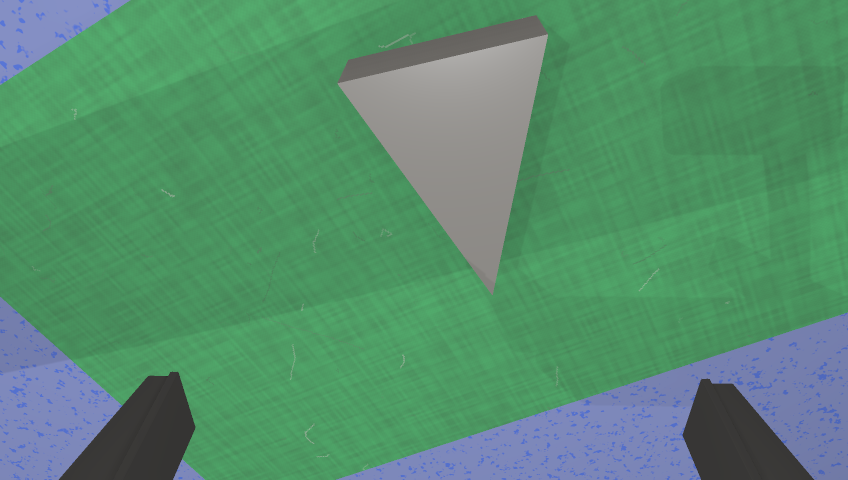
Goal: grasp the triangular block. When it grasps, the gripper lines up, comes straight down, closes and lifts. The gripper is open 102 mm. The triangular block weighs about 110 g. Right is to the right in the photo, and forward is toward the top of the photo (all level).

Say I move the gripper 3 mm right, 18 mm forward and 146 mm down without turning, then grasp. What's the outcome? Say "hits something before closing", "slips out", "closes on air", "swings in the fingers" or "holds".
holds

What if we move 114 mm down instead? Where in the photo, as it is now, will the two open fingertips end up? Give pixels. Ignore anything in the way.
[299, 162] and [579, 164]

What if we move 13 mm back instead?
[201, 443] and [675, 450]

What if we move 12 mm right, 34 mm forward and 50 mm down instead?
[281, 147] and [701, 149]

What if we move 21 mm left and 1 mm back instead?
[89, 402] and [585, 409]

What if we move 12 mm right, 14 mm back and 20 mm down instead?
[278, 378] and [698, 384]

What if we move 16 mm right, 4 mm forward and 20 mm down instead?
[285, 319] and [735, 324]
